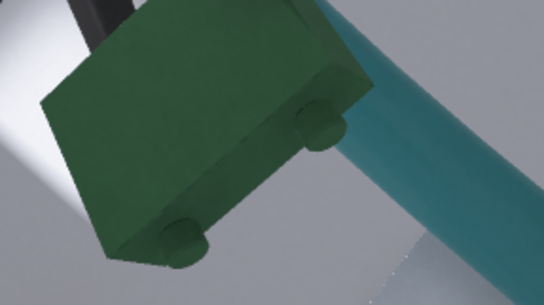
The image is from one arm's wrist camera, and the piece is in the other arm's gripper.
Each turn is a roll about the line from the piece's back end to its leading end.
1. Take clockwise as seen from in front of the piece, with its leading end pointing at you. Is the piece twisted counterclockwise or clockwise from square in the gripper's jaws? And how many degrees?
30° clockwise

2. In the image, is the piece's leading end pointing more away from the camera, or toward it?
Toward

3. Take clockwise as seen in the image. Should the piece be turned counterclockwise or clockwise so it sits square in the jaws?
Counterclockwise
